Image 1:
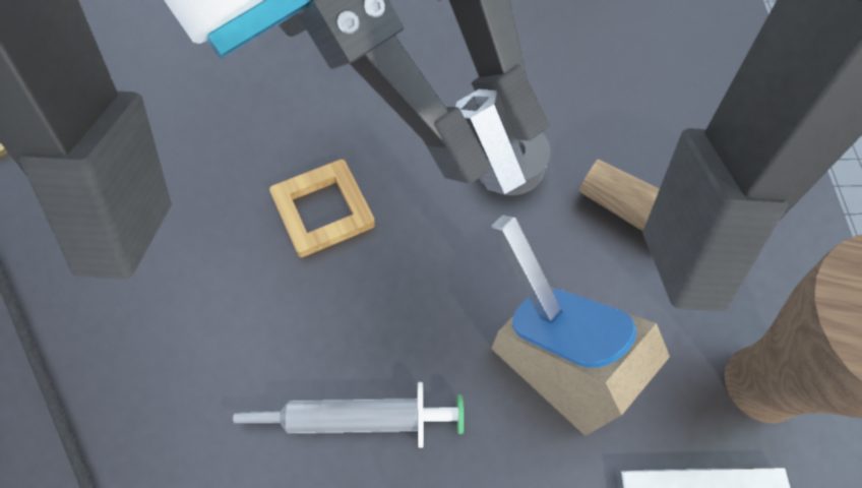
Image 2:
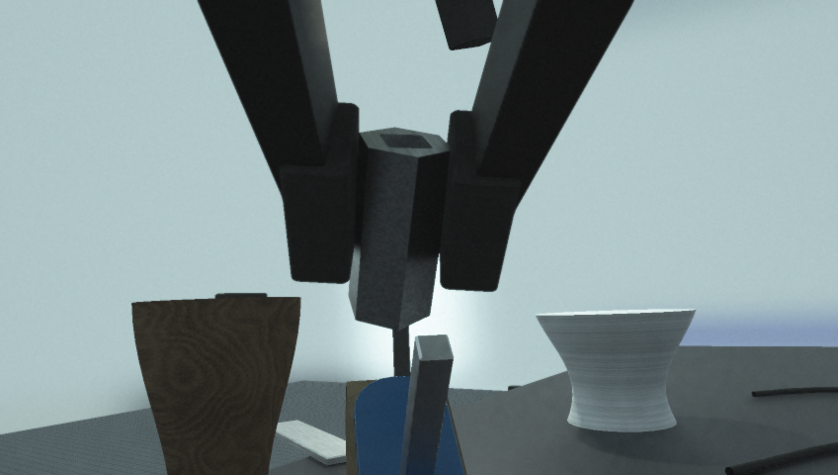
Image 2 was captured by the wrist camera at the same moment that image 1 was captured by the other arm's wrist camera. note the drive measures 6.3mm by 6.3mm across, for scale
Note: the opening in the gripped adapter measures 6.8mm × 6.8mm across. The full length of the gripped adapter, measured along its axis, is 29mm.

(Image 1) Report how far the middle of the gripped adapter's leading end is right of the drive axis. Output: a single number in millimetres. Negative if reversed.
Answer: 7.5
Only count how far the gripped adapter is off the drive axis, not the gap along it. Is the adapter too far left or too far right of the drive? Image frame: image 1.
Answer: right
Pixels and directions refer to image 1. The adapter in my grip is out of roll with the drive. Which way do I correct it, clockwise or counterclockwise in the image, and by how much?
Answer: Clockwise, by 5°.
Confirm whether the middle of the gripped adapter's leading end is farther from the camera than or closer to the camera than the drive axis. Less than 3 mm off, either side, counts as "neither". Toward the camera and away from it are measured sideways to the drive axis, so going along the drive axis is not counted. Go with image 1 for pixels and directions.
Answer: farther
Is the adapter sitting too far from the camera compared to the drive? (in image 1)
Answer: Yes
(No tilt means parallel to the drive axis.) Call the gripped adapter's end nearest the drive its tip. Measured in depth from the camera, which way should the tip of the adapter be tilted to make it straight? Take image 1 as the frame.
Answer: Toward the camera
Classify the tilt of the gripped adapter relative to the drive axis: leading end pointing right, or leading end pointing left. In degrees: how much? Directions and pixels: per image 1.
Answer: left, 2°
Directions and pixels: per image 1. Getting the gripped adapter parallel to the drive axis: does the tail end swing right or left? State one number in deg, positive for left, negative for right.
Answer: 2
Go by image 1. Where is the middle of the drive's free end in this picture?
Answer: (502, 221)
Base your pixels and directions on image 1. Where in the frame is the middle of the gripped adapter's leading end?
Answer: (507, 179)
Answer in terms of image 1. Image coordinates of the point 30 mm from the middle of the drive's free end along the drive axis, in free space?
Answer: (462, 143)
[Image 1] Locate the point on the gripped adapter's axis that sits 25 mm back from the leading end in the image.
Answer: (480, 115)
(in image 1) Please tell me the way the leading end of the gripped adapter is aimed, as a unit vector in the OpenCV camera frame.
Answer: [0.40, 0.68, 0.61]
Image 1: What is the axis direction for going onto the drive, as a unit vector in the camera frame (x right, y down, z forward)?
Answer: [0.46, 0.75, 0.48]
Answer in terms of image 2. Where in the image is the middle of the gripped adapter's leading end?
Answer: (388, 307)
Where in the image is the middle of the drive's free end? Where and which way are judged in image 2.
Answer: (434, 345)
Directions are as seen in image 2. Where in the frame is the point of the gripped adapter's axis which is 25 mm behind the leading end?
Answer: (403, 167)
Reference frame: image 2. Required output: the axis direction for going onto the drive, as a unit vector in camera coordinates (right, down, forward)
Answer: [-0.09, 0.82, 0.56]
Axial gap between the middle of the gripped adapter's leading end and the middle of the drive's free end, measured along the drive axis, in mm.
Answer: 10.1 mm
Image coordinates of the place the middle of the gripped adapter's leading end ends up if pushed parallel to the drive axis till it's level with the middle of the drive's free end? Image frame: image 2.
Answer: (385, 349)
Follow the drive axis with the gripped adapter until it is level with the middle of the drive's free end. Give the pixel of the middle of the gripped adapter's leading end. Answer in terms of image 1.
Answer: (520, 203)
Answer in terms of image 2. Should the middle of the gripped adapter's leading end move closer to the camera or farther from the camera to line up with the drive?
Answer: farther
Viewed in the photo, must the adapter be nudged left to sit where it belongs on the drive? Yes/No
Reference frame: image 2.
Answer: No
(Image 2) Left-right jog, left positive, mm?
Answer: -8.7 mm
